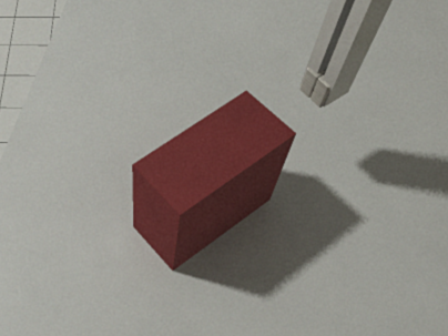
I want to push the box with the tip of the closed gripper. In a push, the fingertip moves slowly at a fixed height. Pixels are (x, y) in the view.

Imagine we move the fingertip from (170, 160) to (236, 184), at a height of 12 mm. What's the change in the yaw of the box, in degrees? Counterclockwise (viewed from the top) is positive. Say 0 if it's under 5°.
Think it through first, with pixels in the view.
In the view, it goes mostly right.
The center of mass is at (208, 184). Projected to the push's height, it's at (204, 201).
The push's line passes above the center of mass.
Pushing right, above the center of mass, turns it clockwise.
Answer: -35
